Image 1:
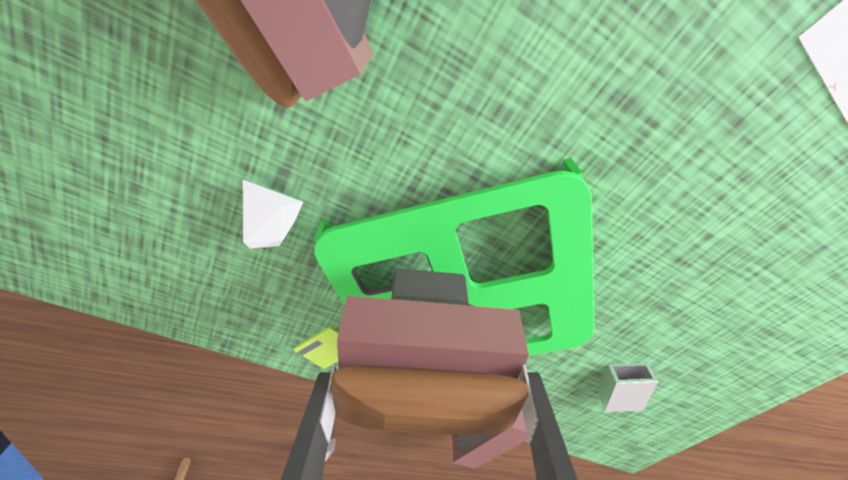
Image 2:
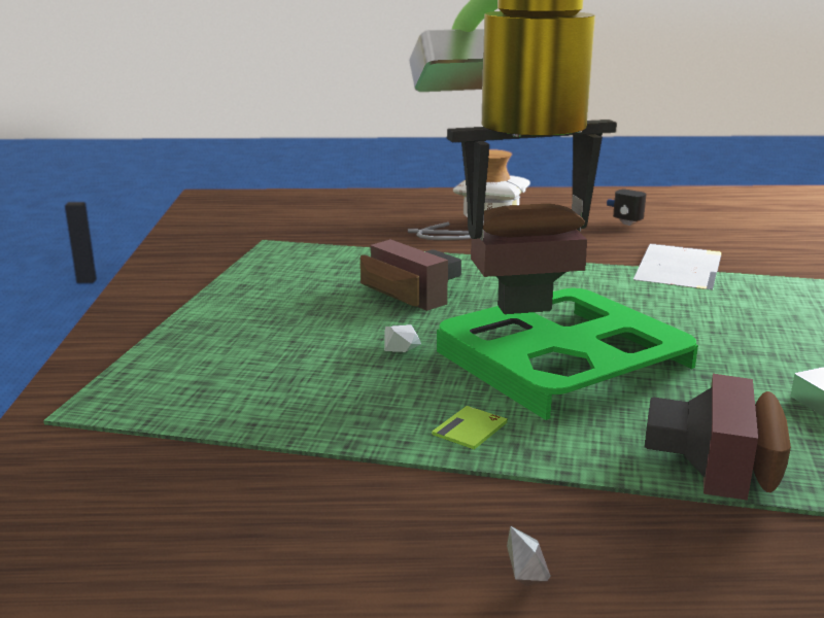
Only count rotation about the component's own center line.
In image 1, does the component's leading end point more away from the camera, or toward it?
away
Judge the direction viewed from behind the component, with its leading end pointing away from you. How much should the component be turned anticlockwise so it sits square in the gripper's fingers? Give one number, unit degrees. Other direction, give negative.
7
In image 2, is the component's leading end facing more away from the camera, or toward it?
away
